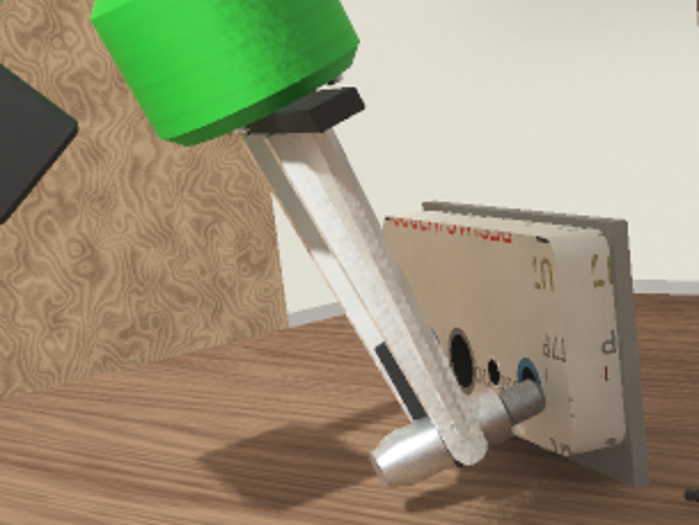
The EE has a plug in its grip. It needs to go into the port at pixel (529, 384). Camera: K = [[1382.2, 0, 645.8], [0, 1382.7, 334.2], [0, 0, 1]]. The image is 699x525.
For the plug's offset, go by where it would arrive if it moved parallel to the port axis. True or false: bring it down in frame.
False

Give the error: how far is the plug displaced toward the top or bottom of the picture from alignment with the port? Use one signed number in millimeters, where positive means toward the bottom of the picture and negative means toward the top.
+3.2 mm

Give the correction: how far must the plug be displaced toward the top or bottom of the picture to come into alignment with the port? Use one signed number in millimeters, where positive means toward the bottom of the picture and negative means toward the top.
-3.2 mm

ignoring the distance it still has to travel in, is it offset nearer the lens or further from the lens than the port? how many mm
nearer the lens, 9.9 mm

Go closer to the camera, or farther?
Farther.

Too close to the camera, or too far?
Too close.

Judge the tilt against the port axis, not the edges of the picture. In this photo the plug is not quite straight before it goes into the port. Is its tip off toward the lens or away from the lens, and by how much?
Toward the lens, 7°

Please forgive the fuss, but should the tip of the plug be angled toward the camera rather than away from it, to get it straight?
No

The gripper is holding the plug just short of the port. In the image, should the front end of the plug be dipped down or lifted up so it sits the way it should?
down
